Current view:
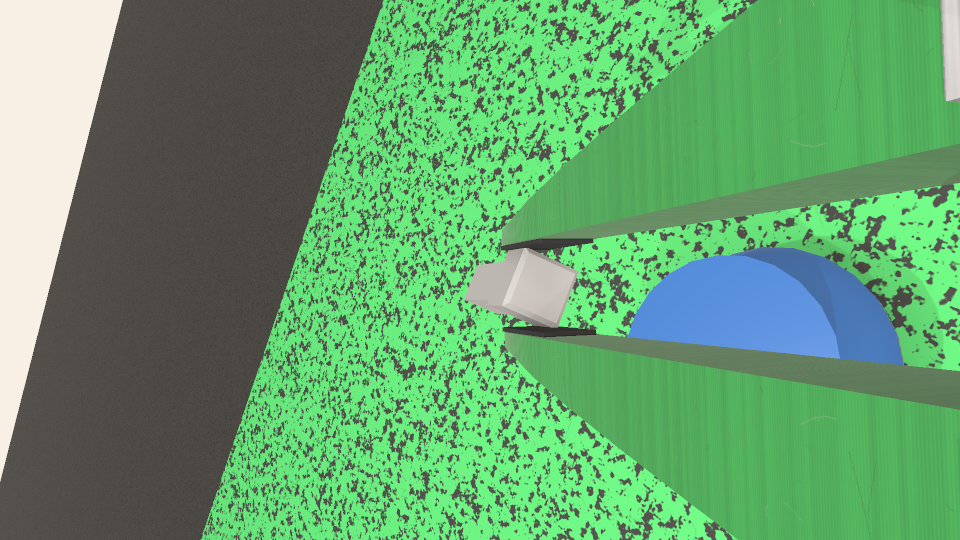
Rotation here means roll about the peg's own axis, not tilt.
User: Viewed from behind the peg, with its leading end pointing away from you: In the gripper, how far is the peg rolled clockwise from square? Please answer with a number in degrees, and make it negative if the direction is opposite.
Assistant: 24
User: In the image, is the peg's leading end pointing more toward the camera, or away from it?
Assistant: Away
